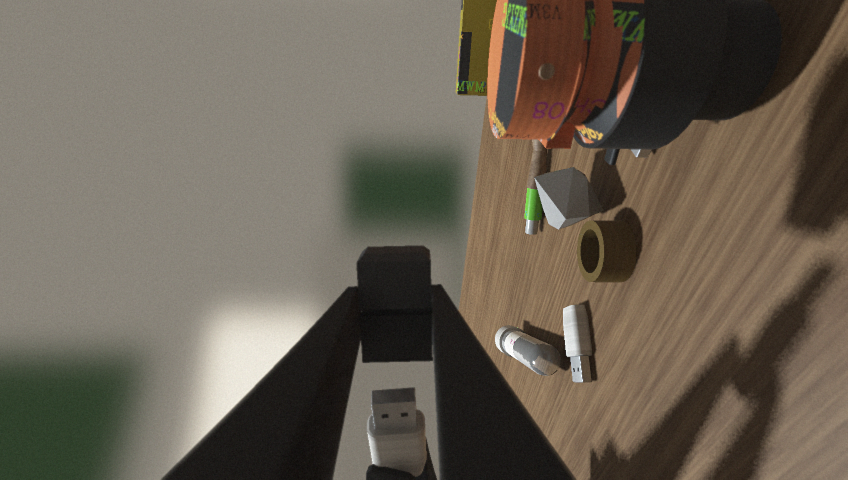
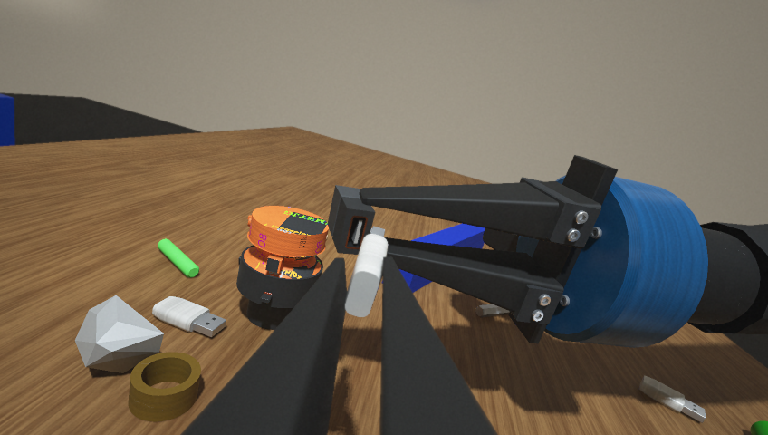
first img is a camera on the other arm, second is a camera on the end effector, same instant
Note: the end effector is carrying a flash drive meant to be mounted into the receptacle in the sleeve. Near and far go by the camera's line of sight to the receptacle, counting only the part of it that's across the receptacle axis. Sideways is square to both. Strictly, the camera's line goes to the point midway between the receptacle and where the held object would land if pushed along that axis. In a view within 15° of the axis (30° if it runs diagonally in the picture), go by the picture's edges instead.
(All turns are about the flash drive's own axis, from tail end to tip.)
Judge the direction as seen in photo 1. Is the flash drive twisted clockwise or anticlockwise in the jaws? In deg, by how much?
anticlockwise, 18 degrees
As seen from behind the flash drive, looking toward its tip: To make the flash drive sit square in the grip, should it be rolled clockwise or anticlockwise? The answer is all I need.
anticlockwise
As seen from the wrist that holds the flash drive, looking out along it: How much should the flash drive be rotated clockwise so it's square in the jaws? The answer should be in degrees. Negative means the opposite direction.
-18
